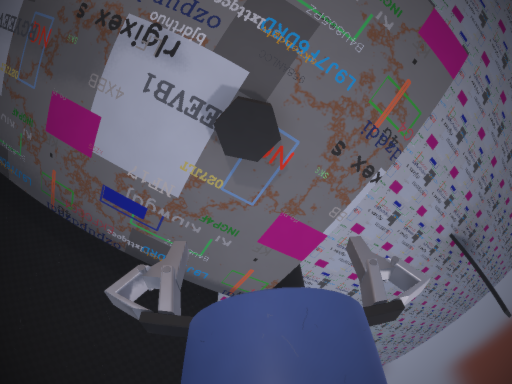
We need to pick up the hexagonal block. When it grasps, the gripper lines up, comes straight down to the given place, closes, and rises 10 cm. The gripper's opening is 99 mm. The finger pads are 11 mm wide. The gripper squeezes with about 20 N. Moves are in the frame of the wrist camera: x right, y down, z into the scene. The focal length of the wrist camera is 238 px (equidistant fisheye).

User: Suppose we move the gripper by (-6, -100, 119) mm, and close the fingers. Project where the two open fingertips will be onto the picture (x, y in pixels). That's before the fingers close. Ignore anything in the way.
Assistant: (213, 133) and (301, 132)

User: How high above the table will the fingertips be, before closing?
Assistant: 7 mm

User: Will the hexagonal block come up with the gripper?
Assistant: Yes.

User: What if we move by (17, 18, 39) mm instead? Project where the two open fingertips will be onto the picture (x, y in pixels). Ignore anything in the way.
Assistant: (225, 259) and (348, 253)

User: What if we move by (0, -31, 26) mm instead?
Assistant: (197, 195) and (335, 193)

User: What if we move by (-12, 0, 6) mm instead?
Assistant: (173, 244) and (327, 242)

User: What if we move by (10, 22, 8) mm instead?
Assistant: (207, 277) and (354, 270)
